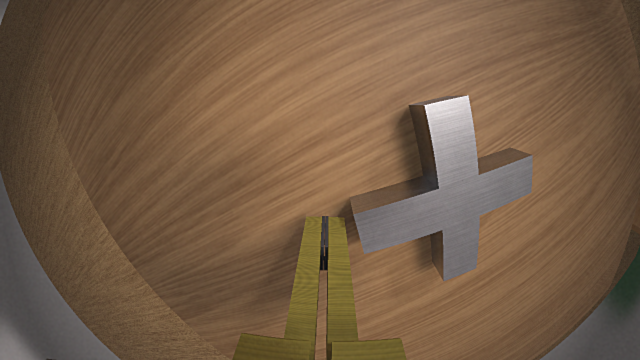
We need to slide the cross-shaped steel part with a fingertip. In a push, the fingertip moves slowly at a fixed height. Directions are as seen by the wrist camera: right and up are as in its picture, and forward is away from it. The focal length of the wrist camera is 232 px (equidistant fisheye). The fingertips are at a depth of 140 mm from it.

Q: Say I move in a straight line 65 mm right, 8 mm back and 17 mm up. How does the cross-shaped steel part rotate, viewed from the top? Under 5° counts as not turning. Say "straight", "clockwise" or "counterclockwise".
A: straight
